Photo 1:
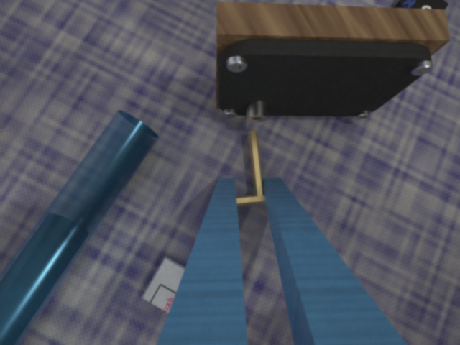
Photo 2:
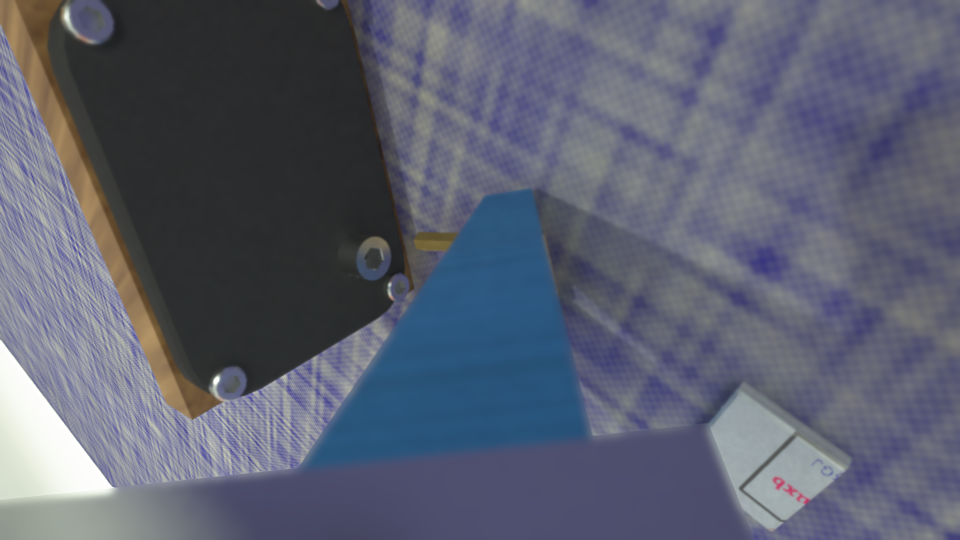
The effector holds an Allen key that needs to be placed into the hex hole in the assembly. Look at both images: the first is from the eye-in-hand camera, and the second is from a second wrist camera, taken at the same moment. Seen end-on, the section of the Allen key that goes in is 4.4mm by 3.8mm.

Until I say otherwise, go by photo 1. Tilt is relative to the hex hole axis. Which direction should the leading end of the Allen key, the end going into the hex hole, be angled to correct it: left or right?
right
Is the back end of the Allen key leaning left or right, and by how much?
Right, 5°
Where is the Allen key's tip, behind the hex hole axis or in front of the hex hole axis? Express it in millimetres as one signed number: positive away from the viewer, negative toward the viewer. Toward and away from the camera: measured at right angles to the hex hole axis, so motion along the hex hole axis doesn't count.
11.7
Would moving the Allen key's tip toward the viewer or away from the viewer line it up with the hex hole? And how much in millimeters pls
Toward, 11.7 mm
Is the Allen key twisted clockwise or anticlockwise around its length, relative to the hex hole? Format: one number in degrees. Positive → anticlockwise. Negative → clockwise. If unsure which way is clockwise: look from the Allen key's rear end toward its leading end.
2
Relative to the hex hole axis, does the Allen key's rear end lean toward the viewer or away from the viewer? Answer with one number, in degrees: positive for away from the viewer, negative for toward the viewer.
1
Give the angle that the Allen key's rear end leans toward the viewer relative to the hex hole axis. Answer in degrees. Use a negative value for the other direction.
-1
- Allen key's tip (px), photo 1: (252, 131)
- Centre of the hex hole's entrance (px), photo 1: (257, 118)
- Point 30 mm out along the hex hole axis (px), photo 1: (259, 188)
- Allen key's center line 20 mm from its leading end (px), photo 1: (257, 173)
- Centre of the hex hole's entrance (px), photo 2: (374, 258)
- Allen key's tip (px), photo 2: (420, 240)
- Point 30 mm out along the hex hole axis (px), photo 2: (483, 279)
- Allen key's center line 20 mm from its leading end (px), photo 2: (488, 243)
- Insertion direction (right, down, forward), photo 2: [-0.75, -0.13, 0.65]
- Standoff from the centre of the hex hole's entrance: 1.6 mm
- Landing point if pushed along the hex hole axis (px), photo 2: (415, 240)
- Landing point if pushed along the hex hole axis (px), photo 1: (252, 128)
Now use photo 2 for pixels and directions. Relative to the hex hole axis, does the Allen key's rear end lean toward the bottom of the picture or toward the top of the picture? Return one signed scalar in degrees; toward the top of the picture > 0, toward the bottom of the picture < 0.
4
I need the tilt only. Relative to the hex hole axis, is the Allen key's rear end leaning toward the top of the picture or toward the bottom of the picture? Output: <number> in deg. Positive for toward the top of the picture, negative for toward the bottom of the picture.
4
